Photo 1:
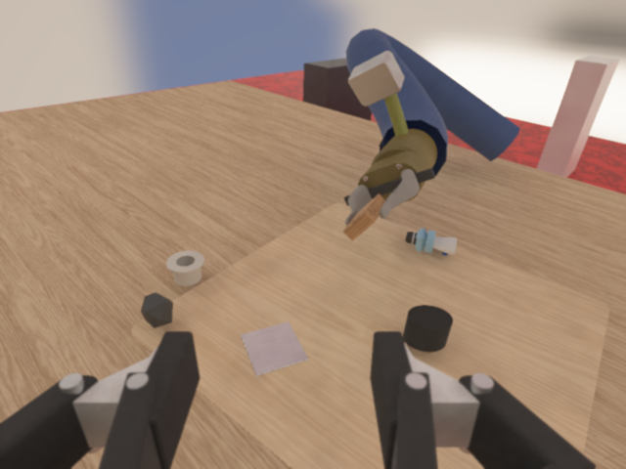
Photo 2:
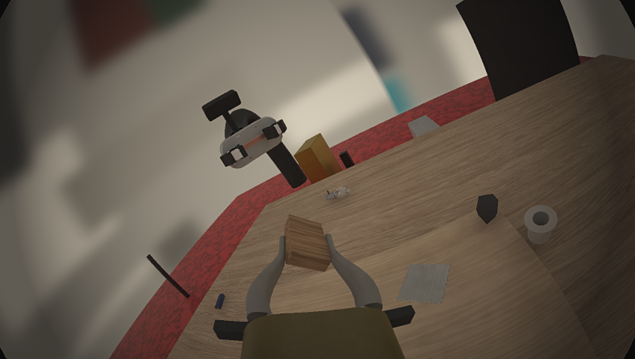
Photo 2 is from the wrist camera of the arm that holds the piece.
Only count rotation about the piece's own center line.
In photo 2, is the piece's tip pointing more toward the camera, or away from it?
away
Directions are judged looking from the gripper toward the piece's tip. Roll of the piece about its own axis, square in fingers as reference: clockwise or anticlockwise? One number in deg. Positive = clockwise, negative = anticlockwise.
23
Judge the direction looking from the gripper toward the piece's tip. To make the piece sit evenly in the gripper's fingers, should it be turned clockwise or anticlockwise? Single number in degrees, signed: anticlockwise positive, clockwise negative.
23
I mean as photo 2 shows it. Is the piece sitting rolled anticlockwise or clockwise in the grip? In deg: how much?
clockwise, 23°
